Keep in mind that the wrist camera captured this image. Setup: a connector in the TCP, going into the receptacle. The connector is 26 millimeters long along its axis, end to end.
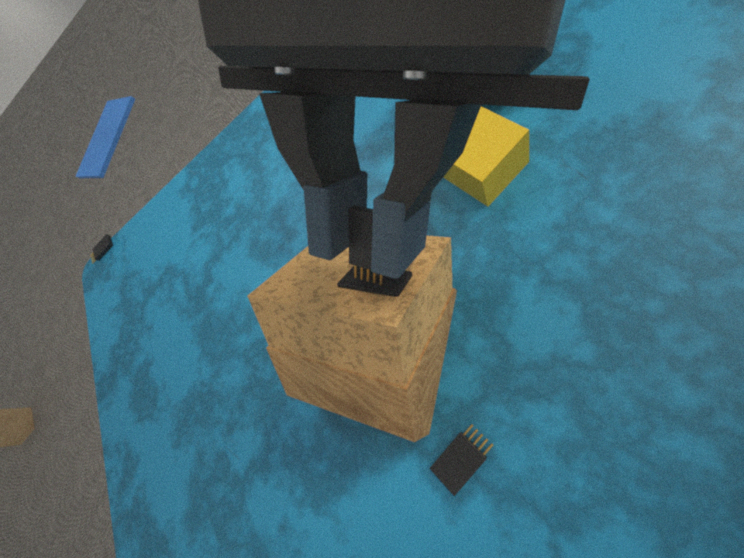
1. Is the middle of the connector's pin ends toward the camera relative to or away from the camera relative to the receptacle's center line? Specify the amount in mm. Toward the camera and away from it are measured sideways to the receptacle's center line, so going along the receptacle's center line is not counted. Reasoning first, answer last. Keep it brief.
Tip at (368, 280), receptacle at (374, 277)
Gap along the axis ≈ 1.0 mm
Pushed straight in, it lands at (368, 283)
Its miss has a component of 4.7 px toward the camera
Scale that way ≈ 1.48 px/mm
Offset = 4.7 / 1.48 = 3.2 mm
=> toward, 3.2 mm
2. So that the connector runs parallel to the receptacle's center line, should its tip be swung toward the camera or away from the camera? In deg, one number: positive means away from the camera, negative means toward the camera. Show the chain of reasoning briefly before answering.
If it were straight, the connector would be seen about 57° from end-on
It's seen about 58° from end-on
Its rear end leans 58 - 57 = 1° away from the camera, so its tip points toward the camera
=> 1
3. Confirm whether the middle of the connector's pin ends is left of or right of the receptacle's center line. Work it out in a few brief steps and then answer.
Tip at (368, 280), receptacle at (374, 277)
Gap along the axis ≈ 1.0 mm
Pushed straight in, it lands at (368, 283)
Its miss has a component of 6.8 px left
Scale that way ≈ 2.75 px/mm
Offset = 6.8 / 2.75 = 2.5 mm
=> left
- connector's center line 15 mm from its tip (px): (368, 242)
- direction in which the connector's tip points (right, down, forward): [-0.03, 0.85, 0.52]
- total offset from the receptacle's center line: 4.0 mm
